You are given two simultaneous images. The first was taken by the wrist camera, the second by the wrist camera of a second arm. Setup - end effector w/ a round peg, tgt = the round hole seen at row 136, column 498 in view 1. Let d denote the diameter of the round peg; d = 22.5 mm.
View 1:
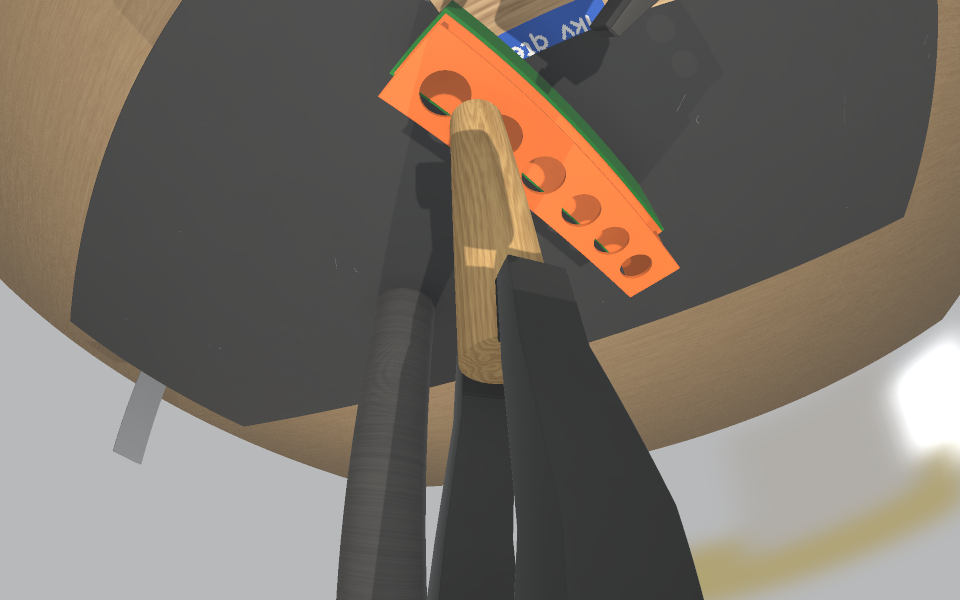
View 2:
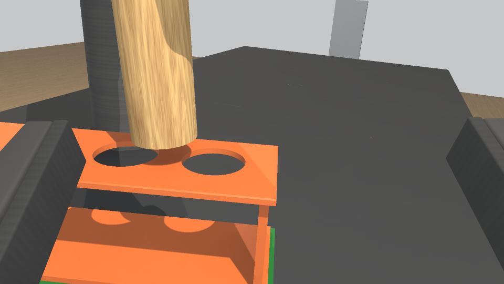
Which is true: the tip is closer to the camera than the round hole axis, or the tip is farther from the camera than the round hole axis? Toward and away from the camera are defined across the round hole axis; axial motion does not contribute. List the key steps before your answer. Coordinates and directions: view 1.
View 1: tip at [476, 122], round hole at [498, 136]
View 2: tip at [164, 136], round hole at [126, 152]
Let g be the gap along the axis, d the offset away from view 1's camera, and s the offset to the right in view 1
s ≈ -9.3 mm
In view 1 it looks -7.2 mm out along the axis: 0.43 g + 0.9 d + 0.06 s = -7.2
In view 2 it looks 4.8 mm out along the axis: 0.92 g + 0.36 d - 0.16 s = 4.8
Solving: g = 8.0 mm, d = -11.2 mm
So: Closer

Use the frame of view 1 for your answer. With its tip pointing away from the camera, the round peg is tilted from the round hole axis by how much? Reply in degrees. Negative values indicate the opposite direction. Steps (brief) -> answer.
Tip at [476, 122]
50 mm back along its center line: [486, 187]
If it were straight, that would be at [476, 184]
The difference has a component of 3.9 px farther from the camera
At about 2.59 px/mm, that's 3.9 / 2.59 = 1.5 mm
Its rear end leans asin(1.5 / 50) = 2° that way, so its tip points closer to the camera
So: -2

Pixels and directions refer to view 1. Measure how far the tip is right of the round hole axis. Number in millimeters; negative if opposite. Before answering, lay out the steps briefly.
Tip at [476, 122], round hole at [498, 136]
Gap along the axis ≈ 8.1 mm
Pushed straight in, it lands at [476, 115]
Its miss has a component of 20.6 px left
Scale that way ≈ 2.21 px/mm
Offset = 20.6 / 2.21 = 9.3 mm
So: -9.3

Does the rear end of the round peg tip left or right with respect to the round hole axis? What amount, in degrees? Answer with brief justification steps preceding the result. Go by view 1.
Tip at [476, 122]
50 mm back along its center line: [486, 187]
If it were straight, that would be at [476, 184]
The difference has a component of 9.9 px right
At about 3.14 px/mm, that's 9.9 / 3.14 = 3.2 mm
Its rear end leans asin(3.2 / 50) = 4° that way, so its tip points left
So: 4° right

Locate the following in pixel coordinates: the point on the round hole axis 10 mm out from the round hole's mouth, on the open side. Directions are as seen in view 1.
[499, 146]

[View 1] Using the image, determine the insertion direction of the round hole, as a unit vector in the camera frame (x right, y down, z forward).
[0.00, -0.77, 0.64]

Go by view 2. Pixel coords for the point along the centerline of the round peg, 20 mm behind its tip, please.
[158, 79]

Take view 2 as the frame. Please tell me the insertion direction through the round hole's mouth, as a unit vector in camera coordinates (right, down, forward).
[-0.06, 0.93, 0.37]

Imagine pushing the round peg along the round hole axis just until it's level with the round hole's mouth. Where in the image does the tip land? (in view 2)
[165, 157]

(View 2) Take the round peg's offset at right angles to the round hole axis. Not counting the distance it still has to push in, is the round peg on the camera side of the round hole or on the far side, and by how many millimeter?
On the camera side, 6.0 mm.

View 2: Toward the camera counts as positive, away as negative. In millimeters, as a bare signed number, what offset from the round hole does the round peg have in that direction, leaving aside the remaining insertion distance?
6.0

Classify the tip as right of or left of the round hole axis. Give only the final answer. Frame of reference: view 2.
Right

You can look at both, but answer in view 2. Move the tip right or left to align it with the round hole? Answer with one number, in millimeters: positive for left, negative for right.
13.4
